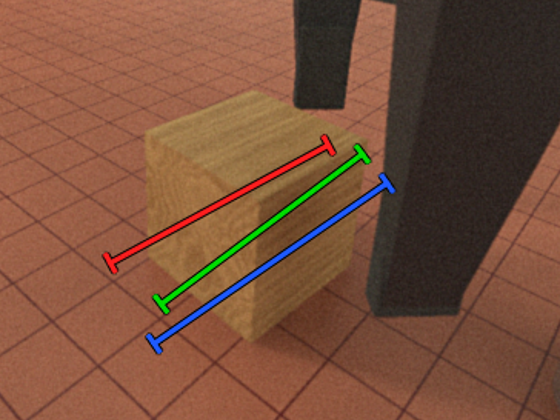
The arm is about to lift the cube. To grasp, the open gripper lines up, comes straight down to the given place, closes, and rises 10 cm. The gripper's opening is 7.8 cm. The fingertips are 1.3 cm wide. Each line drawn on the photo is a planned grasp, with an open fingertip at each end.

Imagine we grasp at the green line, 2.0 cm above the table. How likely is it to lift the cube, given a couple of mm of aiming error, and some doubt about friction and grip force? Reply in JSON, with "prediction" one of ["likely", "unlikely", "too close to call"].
{"prediction": "likely"}
